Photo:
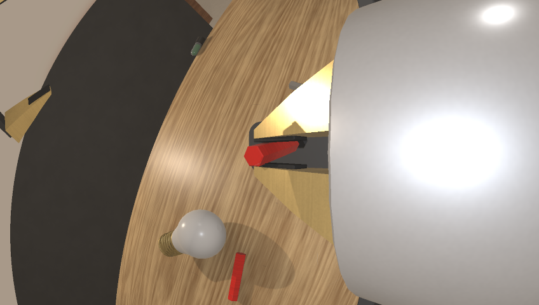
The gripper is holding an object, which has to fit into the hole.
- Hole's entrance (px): (299, 141)
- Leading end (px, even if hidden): (291, 144)
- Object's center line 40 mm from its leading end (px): (260, 154)
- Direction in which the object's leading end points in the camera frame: [0.45, -0.15, 0.88]
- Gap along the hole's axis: 16 mm
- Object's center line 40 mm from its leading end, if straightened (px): (256, 147)
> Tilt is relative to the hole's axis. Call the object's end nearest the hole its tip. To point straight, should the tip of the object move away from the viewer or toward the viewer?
toward
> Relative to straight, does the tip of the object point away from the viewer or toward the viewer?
away
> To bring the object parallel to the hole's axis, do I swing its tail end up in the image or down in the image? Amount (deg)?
Up, 5°
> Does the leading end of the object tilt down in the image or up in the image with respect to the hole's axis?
Up
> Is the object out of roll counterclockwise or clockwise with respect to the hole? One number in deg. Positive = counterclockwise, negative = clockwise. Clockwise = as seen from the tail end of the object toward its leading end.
2
